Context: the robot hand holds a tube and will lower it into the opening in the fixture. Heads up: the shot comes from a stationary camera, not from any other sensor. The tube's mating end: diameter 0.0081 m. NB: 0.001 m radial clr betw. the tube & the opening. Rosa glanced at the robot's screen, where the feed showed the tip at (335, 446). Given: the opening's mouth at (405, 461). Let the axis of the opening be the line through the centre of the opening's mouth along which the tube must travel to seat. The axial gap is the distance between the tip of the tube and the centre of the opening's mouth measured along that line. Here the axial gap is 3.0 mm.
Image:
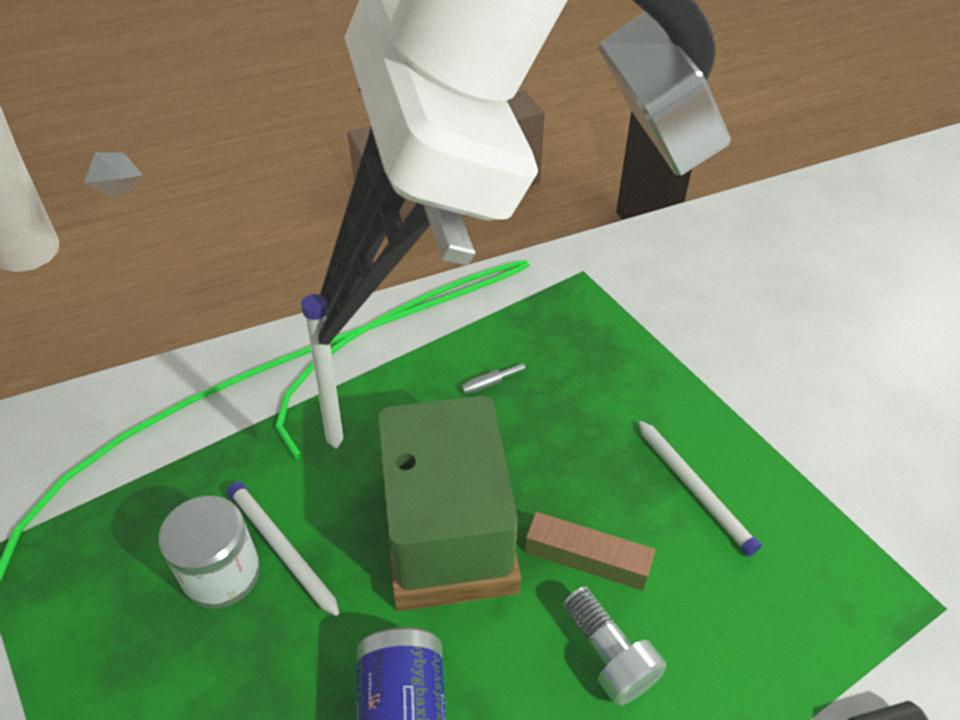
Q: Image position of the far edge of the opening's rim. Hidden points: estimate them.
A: (404, 453)
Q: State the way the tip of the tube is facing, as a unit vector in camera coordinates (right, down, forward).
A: [-0.04, 0.66, 0.75]
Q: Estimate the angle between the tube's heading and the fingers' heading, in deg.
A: 26
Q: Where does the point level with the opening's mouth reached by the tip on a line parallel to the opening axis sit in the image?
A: (336, 450)
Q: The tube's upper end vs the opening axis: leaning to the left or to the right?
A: Right
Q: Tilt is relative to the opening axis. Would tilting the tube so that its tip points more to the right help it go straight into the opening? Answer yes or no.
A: yes
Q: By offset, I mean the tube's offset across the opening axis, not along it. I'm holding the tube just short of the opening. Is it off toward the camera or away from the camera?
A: It's off away from the camera.
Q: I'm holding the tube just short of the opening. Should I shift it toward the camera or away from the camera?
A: I should shift it toward the camera.
